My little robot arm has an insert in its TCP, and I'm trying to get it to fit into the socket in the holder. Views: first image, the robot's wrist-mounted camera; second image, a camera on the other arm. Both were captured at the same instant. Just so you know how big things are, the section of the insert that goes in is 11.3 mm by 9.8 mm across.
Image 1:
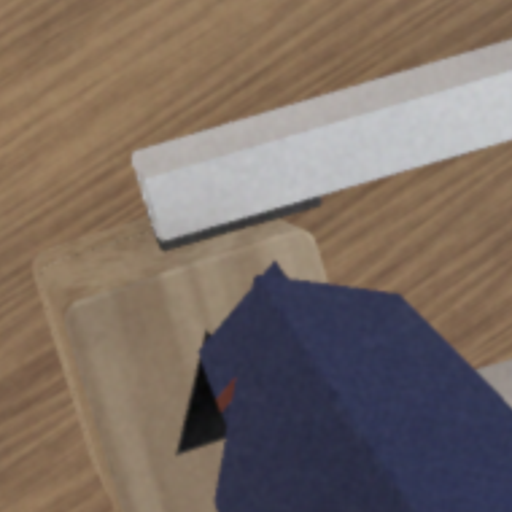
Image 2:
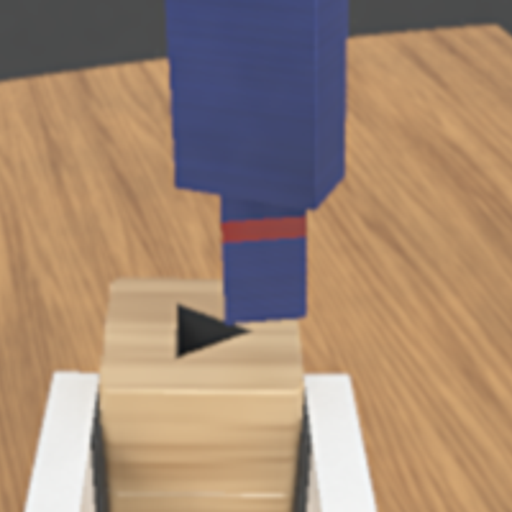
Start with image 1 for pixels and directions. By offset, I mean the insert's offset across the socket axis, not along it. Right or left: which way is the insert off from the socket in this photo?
It's off to the right.

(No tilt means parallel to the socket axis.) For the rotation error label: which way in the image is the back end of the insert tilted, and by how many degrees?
Left, 6°

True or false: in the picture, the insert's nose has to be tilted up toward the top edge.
False

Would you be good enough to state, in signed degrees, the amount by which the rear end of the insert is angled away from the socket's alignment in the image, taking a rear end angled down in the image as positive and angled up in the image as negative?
+5°

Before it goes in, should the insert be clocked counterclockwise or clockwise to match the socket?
counterclockwise

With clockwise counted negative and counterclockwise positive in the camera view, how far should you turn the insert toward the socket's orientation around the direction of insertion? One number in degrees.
+25°

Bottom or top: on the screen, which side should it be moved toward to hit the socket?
bottom

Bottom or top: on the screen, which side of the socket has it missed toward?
top
